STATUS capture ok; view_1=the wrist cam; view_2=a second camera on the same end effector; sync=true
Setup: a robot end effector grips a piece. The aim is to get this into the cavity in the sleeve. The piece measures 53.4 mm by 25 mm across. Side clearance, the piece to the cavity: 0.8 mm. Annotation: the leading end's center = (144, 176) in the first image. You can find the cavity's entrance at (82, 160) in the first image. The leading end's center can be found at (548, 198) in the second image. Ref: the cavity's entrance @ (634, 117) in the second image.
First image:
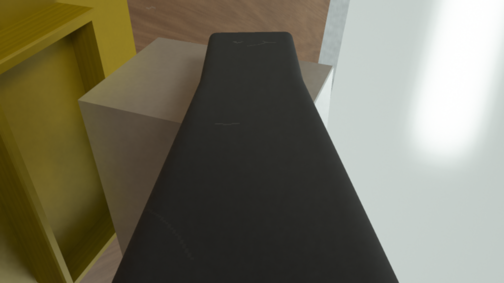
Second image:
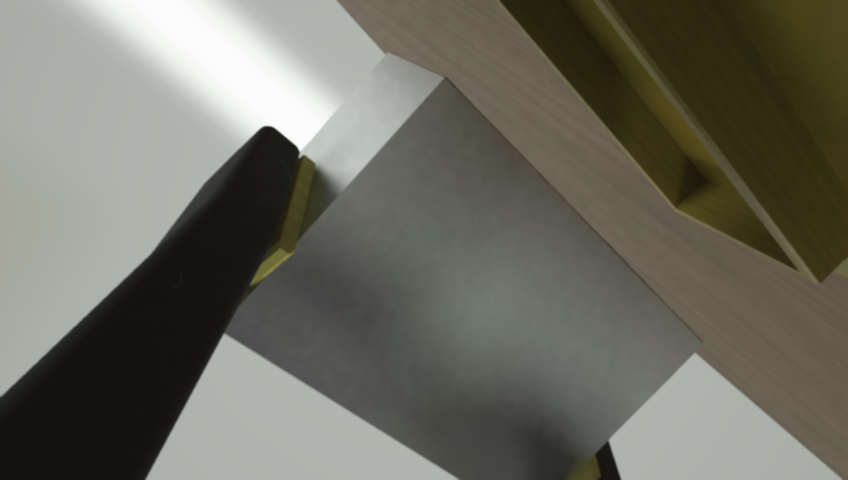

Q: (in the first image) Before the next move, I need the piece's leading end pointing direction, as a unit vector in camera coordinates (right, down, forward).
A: [-0.93, -0.21, 0.29]

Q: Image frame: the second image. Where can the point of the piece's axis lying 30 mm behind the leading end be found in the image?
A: (400, 355)

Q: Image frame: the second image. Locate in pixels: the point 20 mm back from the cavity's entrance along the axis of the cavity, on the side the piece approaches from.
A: (530, 227)

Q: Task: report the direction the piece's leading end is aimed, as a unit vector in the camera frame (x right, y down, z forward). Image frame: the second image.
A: [0.67, -0.73, -0.09]

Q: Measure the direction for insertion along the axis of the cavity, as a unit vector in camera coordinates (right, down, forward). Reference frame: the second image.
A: [0.67, -0.73, -0.09]

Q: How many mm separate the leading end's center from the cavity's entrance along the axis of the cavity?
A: 15.4 mm

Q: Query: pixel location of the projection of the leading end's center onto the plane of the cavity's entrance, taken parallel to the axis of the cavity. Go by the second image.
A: (627, 113)

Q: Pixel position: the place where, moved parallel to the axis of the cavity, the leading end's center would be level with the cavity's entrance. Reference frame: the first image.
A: (85, 160)

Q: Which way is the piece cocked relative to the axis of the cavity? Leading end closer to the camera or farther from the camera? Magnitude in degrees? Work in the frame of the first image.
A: 0 degrees

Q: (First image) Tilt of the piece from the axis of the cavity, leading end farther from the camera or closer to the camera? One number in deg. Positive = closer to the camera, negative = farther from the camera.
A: 0

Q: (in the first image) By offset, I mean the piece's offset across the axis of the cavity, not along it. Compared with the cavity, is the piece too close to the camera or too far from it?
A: Too far

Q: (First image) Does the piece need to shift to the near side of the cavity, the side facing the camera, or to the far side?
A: near

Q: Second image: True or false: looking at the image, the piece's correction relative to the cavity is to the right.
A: True

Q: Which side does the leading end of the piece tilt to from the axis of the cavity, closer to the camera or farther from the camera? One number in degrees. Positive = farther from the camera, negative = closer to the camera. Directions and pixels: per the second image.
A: 0
